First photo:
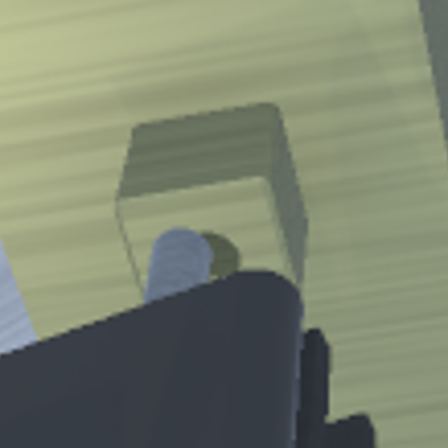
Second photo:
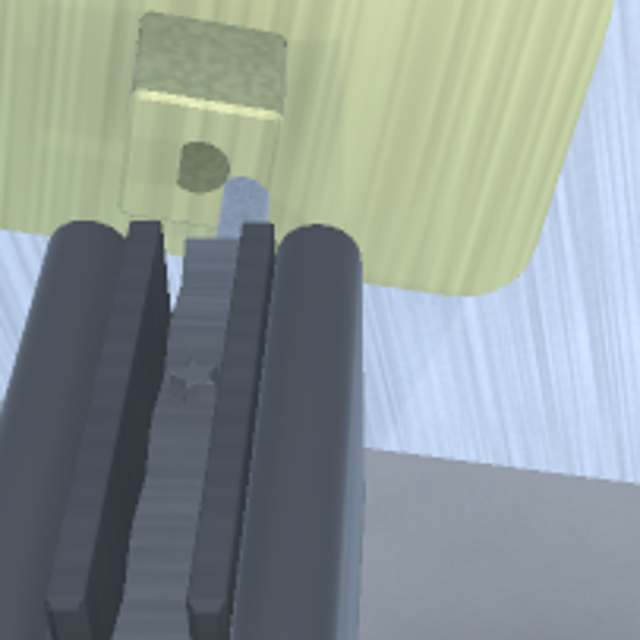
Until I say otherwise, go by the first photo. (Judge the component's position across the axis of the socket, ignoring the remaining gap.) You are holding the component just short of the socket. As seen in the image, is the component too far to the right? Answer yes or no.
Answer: No
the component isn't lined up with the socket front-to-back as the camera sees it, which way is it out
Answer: forward, toward the camera
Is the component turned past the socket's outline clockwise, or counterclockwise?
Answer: counterclockwise
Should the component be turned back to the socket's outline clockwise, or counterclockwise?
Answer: clockwise
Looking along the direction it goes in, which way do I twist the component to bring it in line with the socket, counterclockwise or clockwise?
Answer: Twist it 12° clockwise.
